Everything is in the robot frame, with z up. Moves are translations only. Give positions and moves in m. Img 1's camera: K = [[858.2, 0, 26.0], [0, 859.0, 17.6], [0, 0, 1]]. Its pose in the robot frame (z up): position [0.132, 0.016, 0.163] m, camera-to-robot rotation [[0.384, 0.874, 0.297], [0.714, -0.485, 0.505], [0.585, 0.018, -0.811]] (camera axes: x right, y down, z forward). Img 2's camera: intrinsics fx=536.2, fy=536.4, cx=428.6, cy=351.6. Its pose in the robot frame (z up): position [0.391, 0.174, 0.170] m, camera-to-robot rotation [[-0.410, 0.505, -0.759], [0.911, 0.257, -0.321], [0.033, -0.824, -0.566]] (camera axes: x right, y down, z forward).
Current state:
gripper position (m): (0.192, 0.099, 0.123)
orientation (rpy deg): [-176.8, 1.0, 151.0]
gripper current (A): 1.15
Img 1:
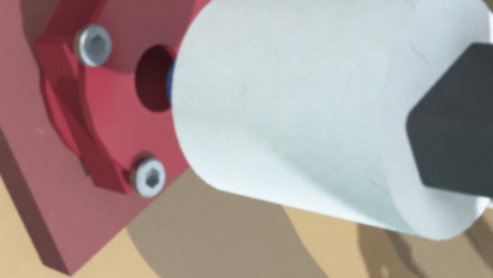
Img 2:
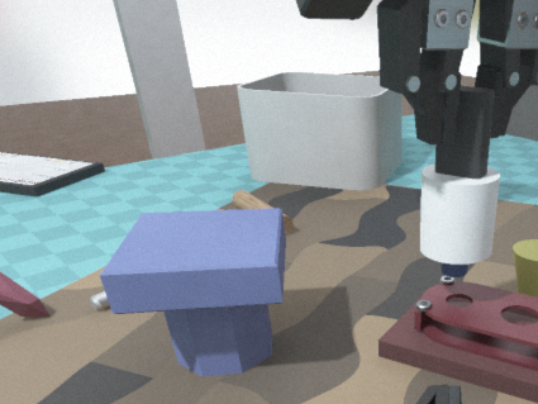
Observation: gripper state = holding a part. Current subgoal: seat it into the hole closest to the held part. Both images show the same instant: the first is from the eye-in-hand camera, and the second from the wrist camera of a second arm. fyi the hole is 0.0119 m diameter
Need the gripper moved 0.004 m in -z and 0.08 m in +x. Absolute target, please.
(0.272, 0.099, 0.119)

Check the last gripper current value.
1.15 A
